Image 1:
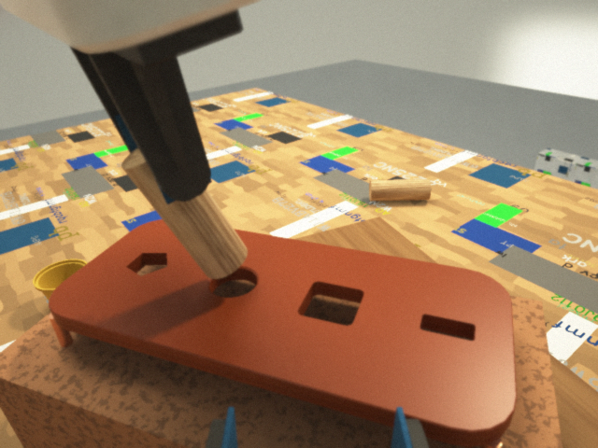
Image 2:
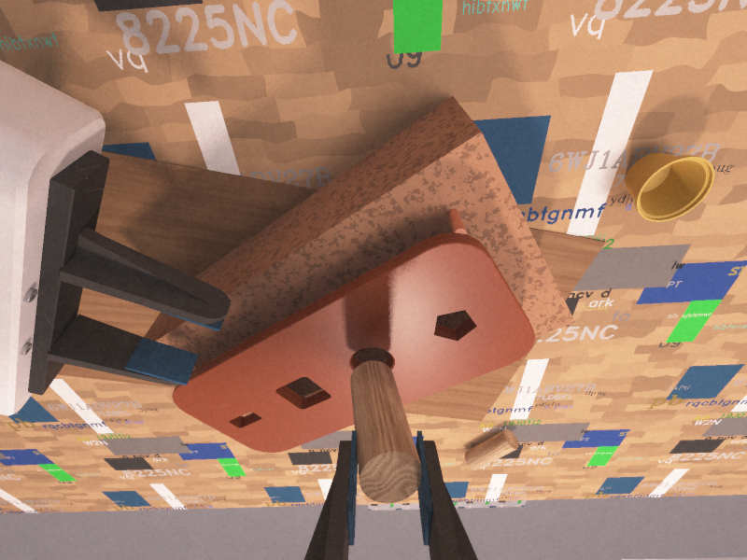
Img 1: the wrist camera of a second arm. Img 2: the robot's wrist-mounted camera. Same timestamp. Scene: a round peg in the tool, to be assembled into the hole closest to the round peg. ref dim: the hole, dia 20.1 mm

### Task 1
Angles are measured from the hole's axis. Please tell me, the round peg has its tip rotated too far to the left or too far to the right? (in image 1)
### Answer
Too far to the right.

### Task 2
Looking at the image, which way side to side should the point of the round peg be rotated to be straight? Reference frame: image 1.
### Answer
Left

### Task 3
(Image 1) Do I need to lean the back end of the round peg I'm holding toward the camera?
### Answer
No.

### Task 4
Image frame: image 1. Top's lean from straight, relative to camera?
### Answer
1.9° toward the camera.

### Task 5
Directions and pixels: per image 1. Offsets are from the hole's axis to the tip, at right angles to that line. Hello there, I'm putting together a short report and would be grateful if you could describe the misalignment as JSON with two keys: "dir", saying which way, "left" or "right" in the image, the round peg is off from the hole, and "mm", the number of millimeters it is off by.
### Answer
{"dir": "left", "mm": 1.7}

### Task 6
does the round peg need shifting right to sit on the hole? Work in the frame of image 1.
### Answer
yes
